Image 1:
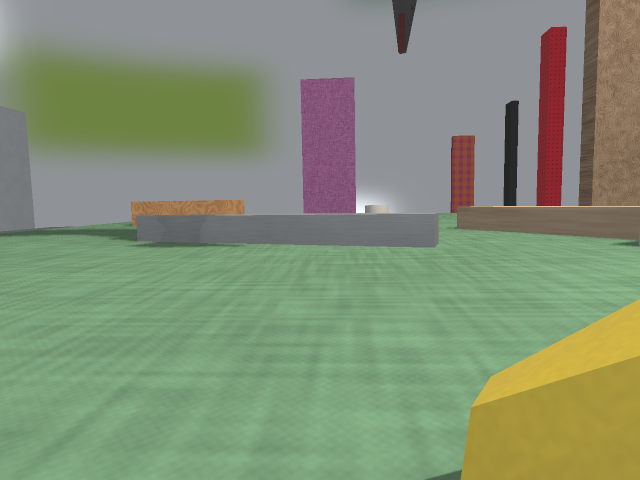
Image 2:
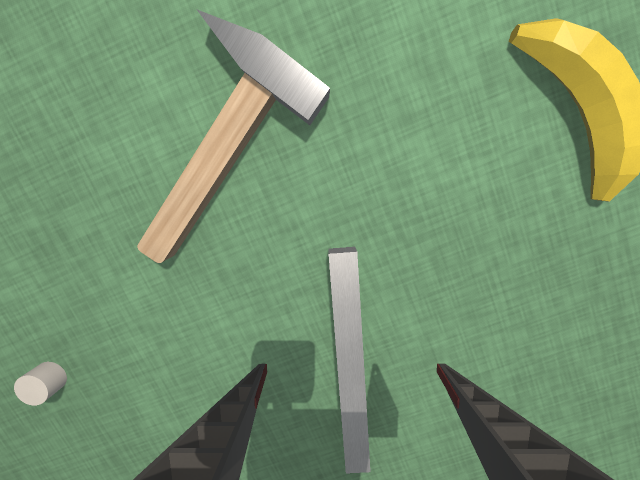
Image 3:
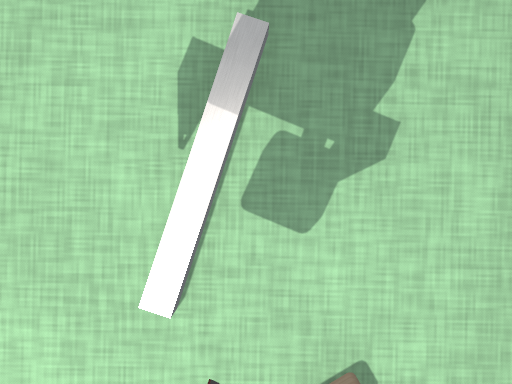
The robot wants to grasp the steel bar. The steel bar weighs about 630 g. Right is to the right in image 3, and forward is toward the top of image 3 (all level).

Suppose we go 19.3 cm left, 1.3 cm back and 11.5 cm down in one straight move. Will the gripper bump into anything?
Yes
